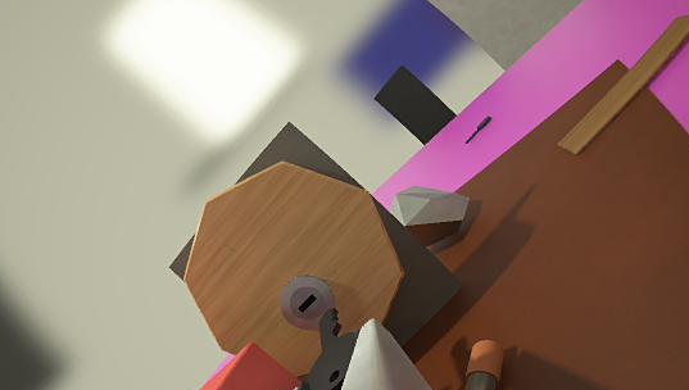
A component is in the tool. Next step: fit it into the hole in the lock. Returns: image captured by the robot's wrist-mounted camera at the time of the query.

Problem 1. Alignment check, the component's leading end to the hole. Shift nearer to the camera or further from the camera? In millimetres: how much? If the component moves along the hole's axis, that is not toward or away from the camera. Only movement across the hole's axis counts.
2.2 mm further
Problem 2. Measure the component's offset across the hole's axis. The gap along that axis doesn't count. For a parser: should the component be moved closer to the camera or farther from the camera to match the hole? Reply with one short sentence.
It should be moved farther from the camera.
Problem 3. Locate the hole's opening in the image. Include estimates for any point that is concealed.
[307, 303]
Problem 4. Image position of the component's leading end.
[328, 313]
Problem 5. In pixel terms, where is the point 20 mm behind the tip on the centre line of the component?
[332, 340]
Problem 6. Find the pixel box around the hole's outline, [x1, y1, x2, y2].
[297, 293, 317, 313]
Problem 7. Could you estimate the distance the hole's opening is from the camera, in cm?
15.4 cm
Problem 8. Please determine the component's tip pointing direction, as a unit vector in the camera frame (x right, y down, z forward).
[-0.03, -0.30, 0.95]
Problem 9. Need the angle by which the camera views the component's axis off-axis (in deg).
26.1
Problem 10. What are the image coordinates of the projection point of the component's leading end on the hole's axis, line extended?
[304, 313]
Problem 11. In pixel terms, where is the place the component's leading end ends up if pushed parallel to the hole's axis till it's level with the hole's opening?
[329, 303]
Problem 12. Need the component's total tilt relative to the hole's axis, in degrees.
9.0
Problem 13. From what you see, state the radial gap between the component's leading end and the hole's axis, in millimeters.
9.0
